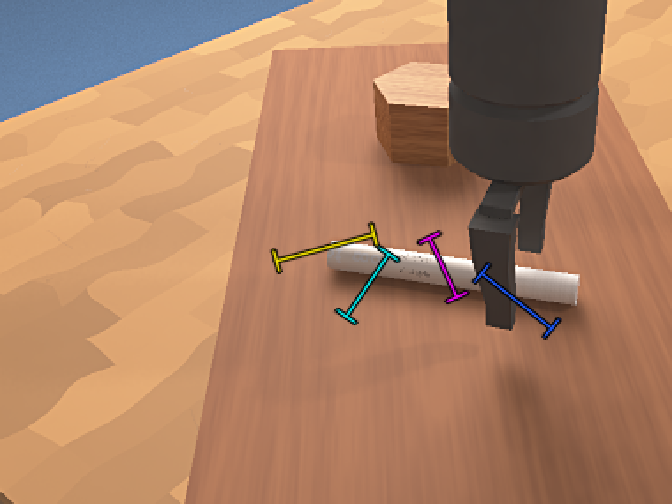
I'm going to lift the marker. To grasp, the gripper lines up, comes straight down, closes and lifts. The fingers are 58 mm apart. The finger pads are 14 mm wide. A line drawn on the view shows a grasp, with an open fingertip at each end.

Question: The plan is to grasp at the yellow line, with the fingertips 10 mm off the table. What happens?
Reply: It slips out as the fingers close.
